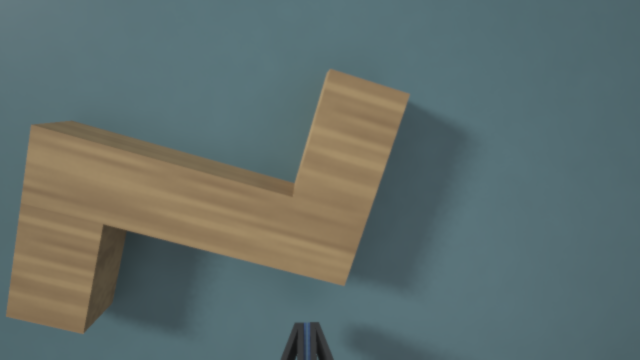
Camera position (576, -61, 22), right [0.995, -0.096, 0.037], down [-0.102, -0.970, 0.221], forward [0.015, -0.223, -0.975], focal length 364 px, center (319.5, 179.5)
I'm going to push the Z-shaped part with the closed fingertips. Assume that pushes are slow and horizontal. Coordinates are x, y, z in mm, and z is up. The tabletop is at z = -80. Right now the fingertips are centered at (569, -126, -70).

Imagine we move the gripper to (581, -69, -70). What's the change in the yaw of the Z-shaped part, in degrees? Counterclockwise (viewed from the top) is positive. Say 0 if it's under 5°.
39
